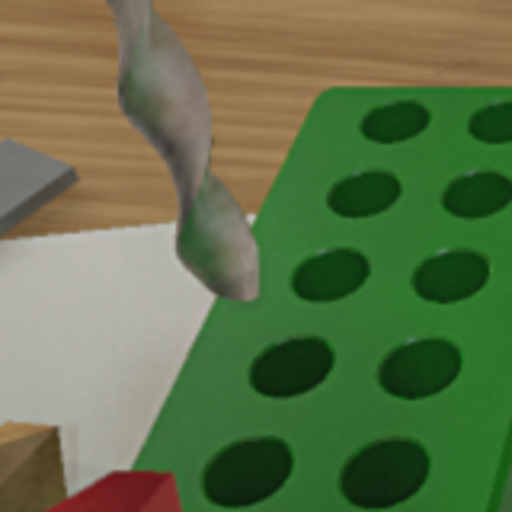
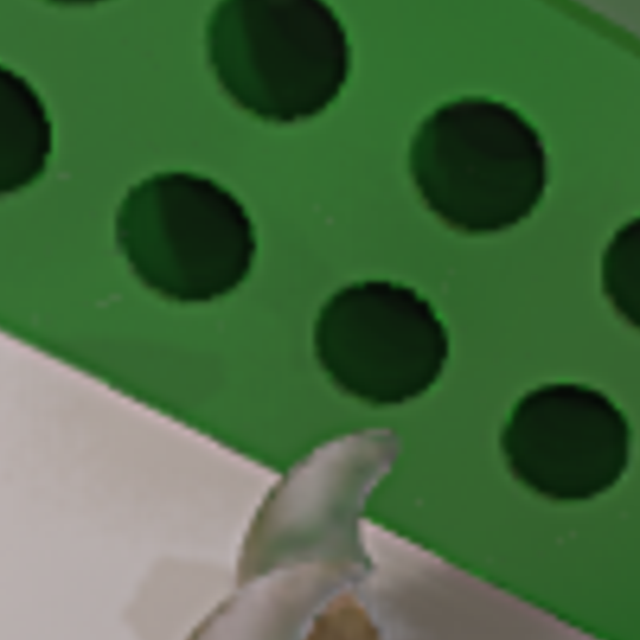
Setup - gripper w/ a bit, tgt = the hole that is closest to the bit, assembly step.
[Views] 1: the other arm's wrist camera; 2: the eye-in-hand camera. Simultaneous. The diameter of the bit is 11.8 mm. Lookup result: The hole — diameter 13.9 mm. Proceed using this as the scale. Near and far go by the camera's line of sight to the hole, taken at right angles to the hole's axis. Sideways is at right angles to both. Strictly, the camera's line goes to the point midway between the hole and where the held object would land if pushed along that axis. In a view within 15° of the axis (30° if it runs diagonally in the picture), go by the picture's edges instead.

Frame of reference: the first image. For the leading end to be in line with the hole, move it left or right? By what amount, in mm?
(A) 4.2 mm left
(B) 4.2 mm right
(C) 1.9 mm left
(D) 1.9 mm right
B
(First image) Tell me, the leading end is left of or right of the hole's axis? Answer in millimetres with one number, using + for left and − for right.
4.2
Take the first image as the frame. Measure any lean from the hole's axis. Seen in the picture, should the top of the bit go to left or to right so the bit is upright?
left
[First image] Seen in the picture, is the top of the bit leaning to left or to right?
right
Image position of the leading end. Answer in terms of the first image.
(229, 285)
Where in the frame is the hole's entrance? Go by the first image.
(292, 365)
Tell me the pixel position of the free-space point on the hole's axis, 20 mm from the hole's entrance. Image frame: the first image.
(258, 284)
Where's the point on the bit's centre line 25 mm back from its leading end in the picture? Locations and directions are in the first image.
(187, 167)
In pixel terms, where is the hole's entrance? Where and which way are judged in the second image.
(382, 345)
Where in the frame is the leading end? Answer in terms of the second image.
(351, 466)
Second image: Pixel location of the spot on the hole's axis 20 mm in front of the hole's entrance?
(348, 418)
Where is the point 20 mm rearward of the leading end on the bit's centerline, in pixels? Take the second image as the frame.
(311, 550)
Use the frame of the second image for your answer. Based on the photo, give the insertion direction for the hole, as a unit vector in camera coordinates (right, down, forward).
[0.00, -0.46, 0.89]
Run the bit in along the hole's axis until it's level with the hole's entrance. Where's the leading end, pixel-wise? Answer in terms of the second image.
(388, 381)
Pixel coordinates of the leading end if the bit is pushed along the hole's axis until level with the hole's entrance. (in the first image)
(268, 376)
